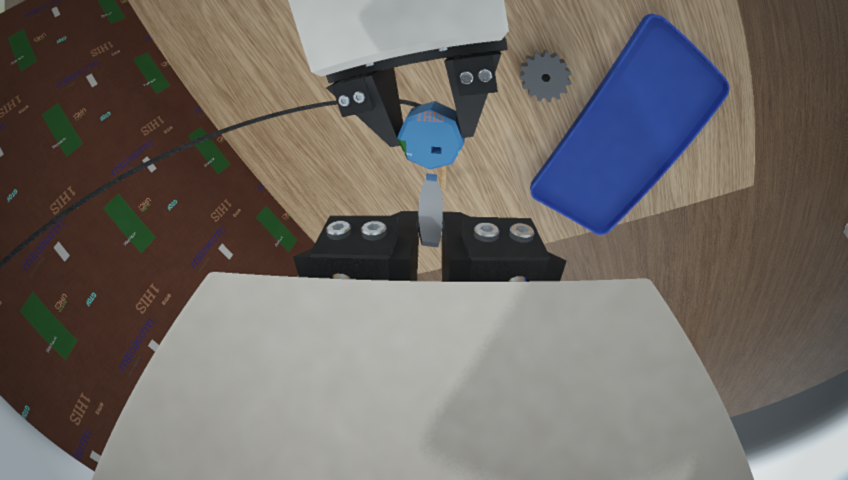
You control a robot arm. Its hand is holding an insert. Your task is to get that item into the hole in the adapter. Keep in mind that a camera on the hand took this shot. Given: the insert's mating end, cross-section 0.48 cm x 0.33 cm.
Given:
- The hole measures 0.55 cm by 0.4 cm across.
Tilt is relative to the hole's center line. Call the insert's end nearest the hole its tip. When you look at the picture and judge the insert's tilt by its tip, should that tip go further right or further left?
The tip should go further right.

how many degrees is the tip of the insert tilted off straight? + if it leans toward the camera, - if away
-12°

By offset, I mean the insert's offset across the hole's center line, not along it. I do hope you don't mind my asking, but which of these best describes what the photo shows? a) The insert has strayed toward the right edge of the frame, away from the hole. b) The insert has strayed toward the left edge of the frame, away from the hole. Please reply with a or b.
a

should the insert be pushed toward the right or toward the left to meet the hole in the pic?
toward the left
